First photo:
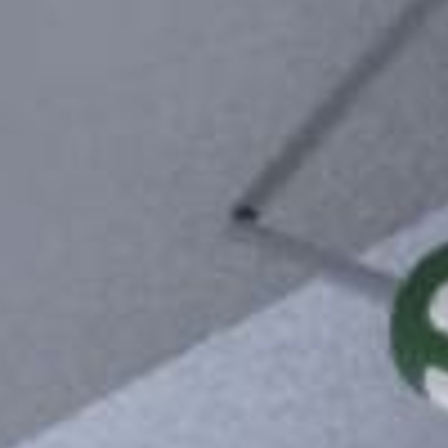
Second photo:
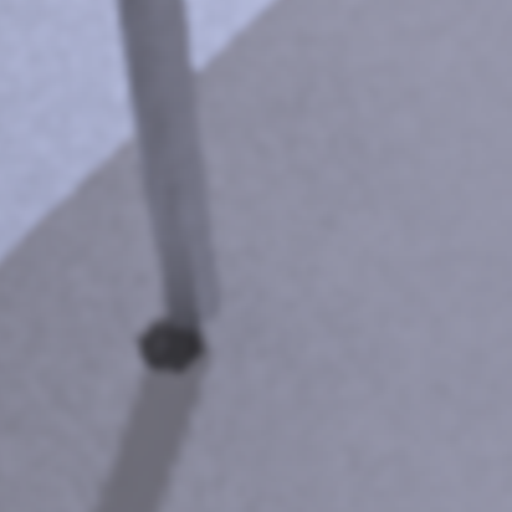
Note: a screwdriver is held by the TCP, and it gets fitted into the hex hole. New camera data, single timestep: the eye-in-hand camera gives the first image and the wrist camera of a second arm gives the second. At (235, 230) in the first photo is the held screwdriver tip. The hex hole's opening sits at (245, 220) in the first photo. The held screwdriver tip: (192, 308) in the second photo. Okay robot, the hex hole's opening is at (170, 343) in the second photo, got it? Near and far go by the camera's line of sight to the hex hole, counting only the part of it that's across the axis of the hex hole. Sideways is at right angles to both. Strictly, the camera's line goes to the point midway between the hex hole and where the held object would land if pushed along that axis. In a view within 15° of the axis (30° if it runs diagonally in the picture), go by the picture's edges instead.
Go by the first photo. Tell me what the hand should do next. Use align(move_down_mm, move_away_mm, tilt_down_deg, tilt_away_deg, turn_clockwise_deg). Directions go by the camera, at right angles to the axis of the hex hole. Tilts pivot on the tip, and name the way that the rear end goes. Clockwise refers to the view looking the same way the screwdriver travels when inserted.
align(-1.7, 1.3, 3, 0, -3)
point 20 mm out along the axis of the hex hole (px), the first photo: (317, 258)
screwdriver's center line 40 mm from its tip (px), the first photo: (404, 298)
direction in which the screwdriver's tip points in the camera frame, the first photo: [-0.64, -0.14, 0.76]
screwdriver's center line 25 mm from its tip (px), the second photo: (159, 66)
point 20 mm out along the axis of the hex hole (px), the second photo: (145, 142)
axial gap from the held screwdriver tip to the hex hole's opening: 1 mm
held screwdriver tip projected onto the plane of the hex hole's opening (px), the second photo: (193, 321)
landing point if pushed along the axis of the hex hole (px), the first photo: (231, 227)
